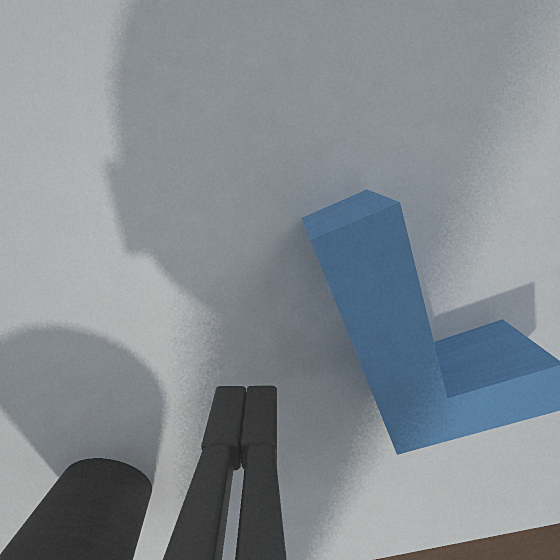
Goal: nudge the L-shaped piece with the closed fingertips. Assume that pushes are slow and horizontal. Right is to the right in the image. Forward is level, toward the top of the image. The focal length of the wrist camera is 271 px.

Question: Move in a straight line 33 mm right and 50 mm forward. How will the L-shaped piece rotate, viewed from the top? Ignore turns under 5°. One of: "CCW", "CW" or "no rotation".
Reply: CW

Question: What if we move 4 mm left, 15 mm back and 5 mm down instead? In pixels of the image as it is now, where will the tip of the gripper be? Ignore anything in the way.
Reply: (239, 415)

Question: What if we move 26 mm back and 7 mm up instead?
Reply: (249, 464)
